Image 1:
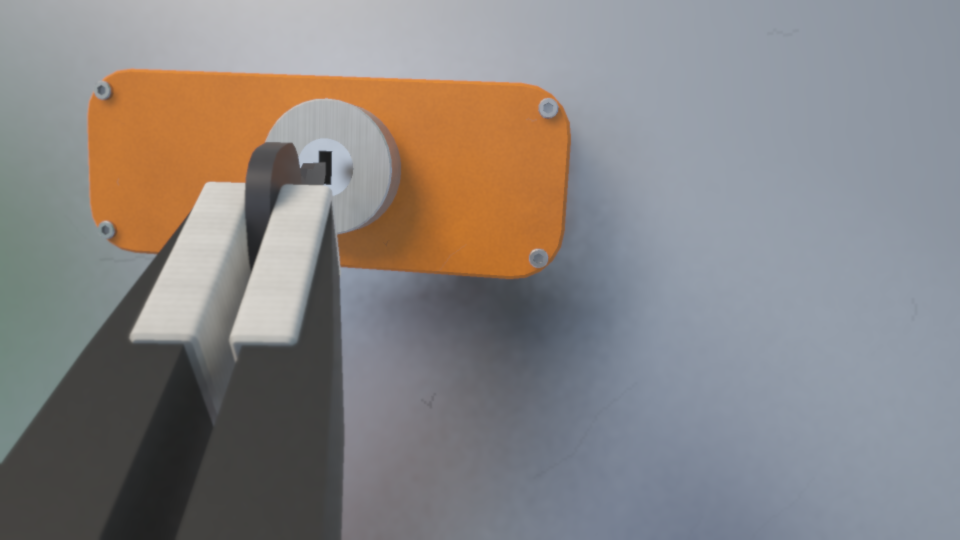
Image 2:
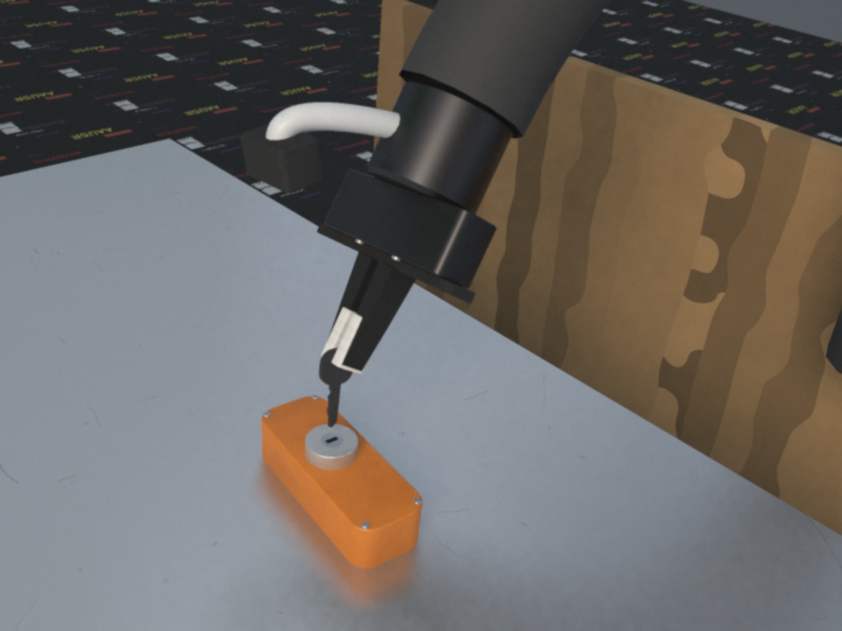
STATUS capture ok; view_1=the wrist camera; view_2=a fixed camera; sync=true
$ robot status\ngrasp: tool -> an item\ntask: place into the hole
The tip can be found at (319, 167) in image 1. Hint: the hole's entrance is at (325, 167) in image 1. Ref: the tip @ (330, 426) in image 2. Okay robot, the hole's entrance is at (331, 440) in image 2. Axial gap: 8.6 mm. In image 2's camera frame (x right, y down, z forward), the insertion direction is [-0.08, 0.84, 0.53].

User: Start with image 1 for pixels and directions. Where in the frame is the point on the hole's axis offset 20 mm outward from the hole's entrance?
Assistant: (288, 167)

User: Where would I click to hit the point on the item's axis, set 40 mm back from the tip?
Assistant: (270, 219)

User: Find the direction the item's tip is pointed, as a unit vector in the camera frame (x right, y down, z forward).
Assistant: [-0.05, -0.32, 0.95]

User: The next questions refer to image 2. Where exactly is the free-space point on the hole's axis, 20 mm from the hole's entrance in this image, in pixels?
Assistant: (332, 412)

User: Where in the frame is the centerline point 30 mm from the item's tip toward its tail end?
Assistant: (335, 376)

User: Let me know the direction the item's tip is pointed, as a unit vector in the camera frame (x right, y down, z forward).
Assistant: [-0.13, 0.94, 0.30]

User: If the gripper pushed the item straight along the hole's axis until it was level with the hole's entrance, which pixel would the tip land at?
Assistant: (329, 438)

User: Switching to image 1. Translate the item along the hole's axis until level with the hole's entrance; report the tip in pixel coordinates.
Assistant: (333, 167)

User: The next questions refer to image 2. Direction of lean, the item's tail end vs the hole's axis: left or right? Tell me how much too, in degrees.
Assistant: Right, 4 degrees

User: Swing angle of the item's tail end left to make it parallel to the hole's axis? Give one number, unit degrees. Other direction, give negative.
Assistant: 4

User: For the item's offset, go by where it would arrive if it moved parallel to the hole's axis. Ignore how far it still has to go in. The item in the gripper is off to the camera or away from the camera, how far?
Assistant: Away from the camera, 1.5 mm.

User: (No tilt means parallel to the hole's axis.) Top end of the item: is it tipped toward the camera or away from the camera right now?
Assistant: away

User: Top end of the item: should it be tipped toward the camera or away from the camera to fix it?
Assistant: toward

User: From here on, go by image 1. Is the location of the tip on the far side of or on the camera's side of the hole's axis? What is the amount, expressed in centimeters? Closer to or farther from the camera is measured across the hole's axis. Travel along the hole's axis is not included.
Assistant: Camera's side, 0.19 cm

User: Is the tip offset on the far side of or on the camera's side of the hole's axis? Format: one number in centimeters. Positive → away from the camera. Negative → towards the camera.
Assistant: -0.19

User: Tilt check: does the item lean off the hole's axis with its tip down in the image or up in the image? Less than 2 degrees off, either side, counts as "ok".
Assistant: Up
